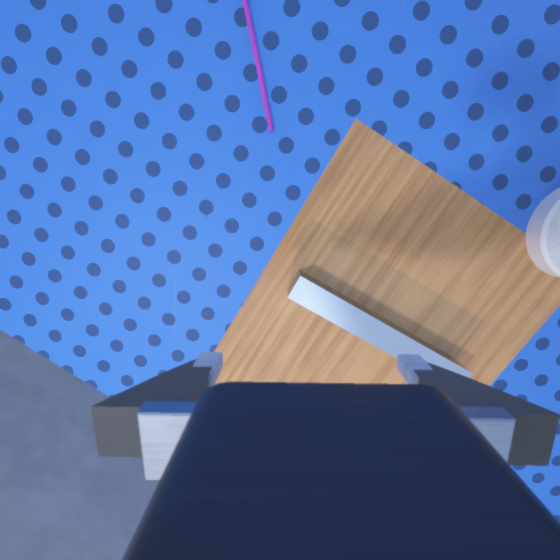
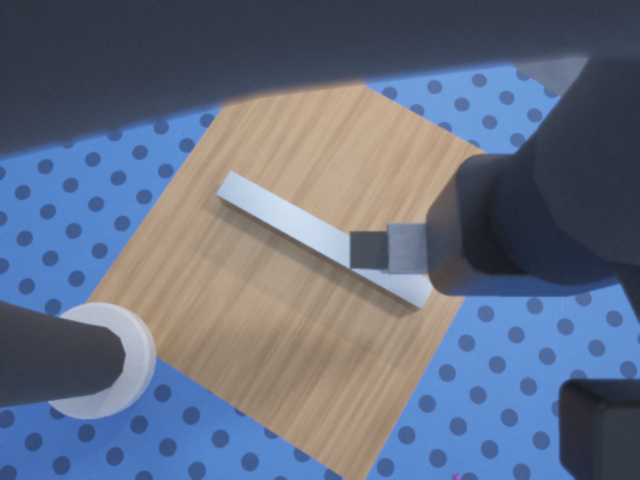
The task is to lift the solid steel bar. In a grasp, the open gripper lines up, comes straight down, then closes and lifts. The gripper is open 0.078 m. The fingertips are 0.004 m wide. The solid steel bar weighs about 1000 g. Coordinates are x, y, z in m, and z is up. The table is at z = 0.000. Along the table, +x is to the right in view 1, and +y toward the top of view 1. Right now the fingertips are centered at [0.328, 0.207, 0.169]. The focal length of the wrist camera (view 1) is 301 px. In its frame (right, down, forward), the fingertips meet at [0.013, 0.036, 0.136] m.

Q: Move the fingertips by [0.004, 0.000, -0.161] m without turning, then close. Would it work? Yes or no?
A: No
